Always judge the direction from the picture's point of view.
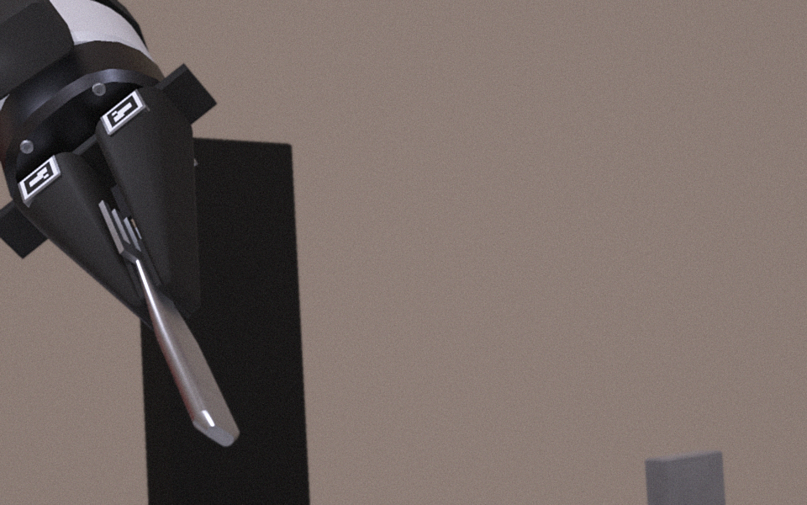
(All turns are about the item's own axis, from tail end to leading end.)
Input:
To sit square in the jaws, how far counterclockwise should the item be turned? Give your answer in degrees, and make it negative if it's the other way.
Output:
-10.2
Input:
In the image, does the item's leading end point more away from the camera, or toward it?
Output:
Toward
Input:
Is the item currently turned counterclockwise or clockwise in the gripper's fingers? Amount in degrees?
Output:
Counterclockwise, 10.2 degrees
